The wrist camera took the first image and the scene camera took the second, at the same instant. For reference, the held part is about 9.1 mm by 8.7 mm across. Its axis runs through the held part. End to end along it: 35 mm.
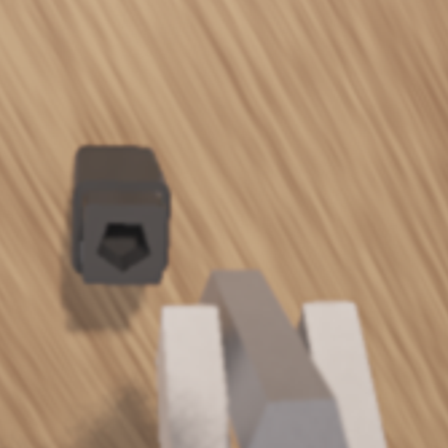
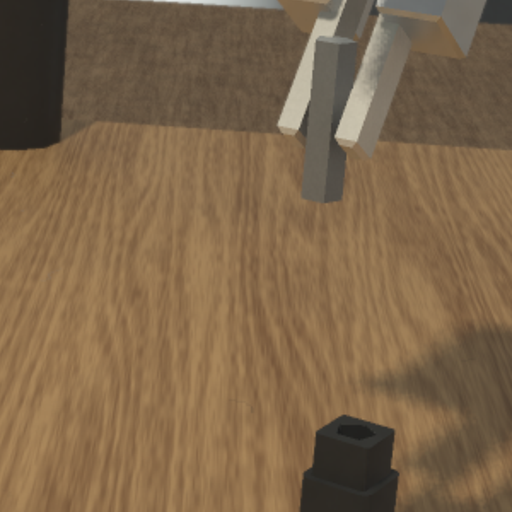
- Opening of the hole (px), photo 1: (123, 245)
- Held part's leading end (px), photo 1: (233, 301)
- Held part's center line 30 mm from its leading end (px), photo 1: (286, 414)
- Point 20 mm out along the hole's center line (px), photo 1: (129, 281)
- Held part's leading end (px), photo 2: (320, 197)
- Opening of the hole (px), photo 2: (355, 431)
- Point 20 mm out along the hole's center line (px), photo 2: (364, 350)
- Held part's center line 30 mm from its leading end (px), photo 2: (333, 63)
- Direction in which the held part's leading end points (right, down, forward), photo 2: [-0.06, 0.96, 0.28]
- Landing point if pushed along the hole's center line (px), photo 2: (298, 432)
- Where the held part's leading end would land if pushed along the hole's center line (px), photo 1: (183, 193)

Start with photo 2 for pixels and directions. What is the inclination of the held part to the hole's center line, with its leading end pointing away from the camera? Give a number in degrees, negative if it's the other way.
-1

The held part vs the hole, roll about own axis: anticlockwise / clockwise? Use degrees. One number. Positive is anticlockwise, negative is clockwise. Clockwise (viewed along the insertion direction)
1

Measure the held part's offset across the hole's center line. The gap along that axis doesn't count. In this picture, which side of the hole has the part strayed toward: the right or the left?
It has strayed toward the left.

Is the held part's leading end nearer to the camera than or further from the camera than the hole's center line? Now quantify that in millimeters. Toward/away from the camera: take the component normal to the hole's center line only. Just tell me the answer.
Nearer, 4 mm

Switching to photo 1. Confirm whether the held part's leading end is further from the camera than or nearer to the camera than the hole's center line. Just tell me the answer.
Nearer
